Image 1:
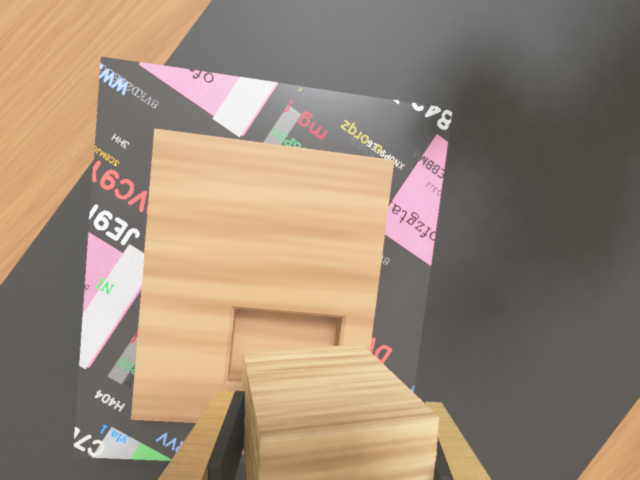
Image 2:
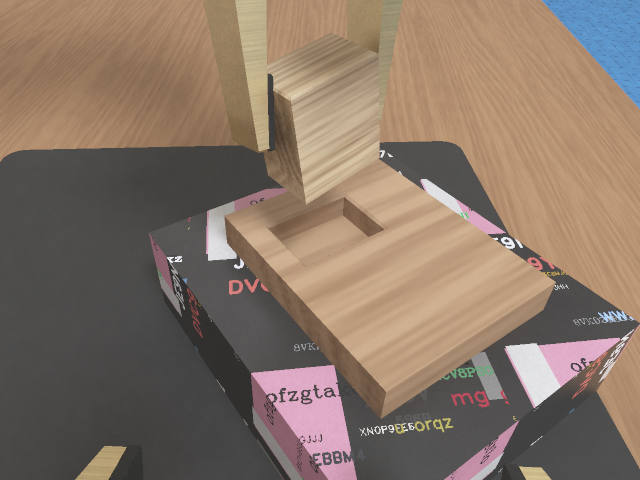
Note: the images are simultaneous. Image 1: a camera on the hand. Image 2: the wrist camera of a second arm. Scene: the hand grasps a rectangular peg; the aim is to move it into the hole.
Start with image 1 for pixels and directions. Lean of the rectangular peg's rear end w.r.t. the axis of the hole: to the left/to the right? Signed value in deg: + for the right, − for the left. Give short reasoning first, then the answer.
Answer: Leading end at (303, 384)
30 mm back along its center line: (341, 461)
If it were straight, that would be at (313, 463)
The difference has a component of 28.2 px to the right
At about 5.78 px/mm, that's 28.2 / 5.78 = 4.9 mm
Its rear end leans asin(4.9 / 30) = 9° that way, so its leading end points to the left
Final answer: 9
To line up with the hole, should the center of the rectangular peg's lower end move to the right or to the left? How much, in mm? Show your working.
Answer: Leading end at (303, 384), hole at (285, 350)
Gap along the axis ≈ 26.9 mm
Pushed straight in, it lands at (297, 345)
Its miss has a component of 12.9 px to the right
Scale that way ≈ 3.18 px/mm
Offset = 12.9 / 3.18 = 4.1 mm
Final answer: 4.1 mm left
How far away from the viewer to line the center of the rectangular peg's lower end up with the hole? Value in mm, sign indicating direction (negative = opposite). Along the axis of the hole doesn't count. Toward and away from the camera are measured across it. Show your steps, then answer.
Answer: Image 1: leading end at (303, 384), hole at (285, 350)
Image 2: leading end at (324, 168), hole at (326, 226)
Let g be the gap along the axis, d the offset away from image 1's camera, and s the offset to the right in image 1
s ≈ 4.1 mm
In image 1 it looks 8.4 mm out along the axis: 0.35 g + 0.93 d - 0.04 s = 8.4
In image 2 it looks 18.4 mm out along the axis: 0.77 g + 0.41 d - 0.48 s = 18.4
Solving: g = 26.9 mm, d = -0.9 mm
Final answer: 0.9
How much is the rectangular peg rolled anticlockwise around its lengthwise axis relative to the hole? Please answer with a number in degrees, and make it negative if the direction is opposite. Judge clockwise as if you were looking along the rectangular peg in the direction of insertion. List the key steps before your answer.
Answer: Across its leading end, its midline runs from (244, 388) to (357, 379)
Matched to the hole, that would run from (244, 384) to (357, 383)
So it's rolled about 4° anticlockwise
Final answer: 4
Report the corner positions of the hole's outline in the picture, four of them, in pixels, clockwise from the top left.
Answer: (234, 309), (342, 318), (334, 389), (226, 382)
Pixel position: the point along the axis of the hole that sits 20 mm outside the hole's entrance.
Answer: (286, 378)
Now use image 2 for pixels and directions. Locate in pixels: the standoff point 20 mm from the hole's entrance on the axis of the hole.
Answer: (329, 179)
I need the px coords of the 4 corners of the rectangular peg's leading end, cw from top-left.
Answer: (271, 176), (339, 136), (376, 159), (306, 204)
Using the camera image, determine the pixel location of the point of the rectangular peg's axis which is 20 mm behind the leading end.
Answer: (318, 114)
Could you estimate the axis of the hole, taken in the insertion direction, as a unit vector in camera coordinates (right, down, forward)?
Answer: [-0.02, 0.75, 0.66]
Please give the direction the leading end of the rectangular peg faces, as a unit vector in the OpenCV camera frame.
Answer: [0.10, 0.68, 0.73]
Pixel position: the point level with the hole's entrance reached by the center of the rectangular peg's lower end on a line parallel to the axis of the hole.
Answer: (320, 233)
